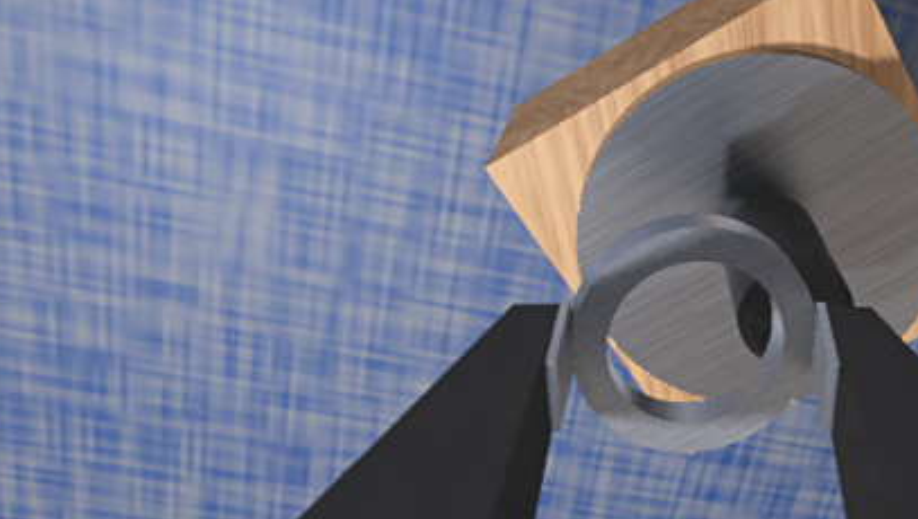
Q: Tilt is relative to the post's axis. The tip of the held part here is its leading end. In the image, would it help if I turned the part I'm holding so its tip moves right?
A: Yes
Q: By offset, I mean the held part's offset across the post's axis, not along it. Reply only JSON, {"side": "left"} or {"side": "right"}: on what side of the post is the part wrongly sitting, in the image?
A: {"side": "left"}
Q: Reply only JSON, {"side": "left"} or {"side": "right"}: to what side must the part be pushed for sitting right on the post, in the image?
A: {"side": "right"}
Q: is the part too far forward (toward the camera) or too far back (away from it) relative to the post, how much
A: too far forward, 14 mm
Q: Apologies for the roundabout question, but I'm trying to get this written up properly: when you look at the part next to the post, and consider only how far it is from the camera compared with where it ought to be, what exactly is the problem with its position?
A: It's too close to the camera
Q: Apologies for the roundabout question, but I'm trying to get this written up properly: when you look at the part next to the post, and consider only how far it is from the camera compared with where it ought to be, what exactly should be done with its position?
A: Move it farther from the camera
